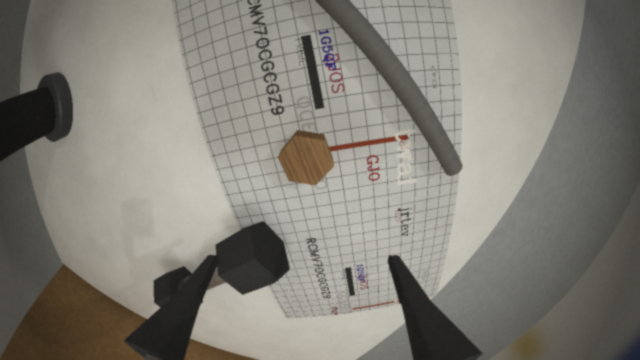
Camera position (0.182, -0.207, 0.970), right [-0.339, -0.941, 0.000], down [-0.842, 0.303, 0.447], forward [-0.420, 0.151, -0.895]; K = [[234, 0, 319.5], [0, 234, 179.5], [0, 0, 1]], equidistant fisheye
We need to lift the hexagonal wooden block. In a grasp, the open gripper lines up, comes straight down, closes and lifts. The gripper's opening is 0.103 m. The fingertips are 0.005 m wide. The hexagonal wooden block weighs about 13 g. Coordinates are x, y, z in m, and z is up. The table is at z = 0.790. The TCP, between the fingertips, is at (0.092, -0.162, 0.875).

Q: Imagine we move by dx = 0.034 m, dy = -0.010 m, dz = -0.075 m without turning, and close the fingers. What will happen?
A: It's held firmly, and lifts cleanly.

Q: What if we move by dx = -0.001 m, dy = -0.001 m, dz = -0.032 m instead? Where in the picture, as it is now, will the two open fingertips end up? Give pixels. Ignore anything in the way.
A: (234, 227) and (379, 226)

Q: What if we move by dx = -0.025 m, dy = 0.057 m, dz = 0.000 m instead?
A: (183, 288) and (312, 300)

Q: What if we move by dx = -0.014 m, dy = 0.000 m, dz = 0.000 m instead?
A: (229, 271) and (391, 271)

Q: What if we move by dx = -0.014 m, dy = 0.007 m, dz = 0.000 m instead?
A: (222, 273) and (380, 275)
